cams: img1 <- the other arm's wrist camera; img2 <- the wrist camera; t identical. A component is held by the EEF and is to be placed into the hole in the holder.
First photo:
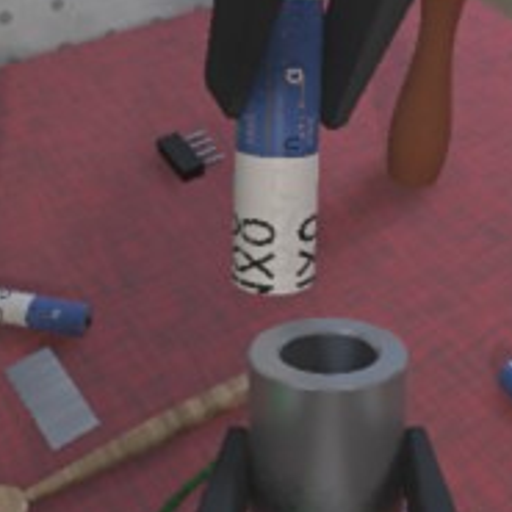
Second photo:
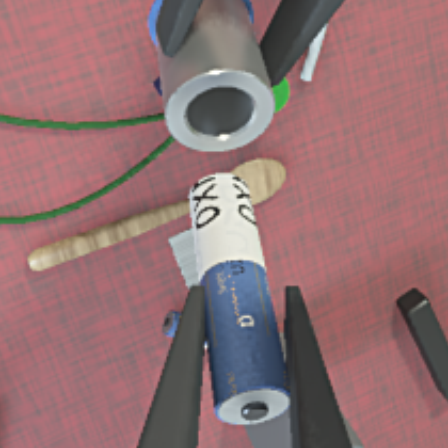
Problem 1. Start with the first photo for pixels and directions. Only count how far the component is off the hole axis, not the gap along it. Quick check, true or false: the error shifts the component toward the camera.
False

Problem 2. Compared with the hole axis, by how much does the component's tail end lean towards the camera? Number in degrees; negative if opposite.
1
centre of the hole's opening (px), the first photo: (328,349)
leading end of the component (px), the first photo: (273,280)
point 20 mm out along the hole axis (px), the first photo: (330,223)
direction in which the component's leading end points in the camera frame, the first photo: [-0.04, 0.98, 0.20]
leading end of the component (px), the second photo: (218,192)
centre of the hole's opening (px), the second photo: (221,114)
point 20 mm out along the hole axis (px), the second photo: (235,183)
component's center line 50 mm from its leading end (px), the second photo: (254,407)
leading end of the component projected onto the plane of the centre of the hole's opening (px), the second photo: (217,182)
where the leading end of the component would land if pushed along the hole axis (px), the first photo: (273,297)
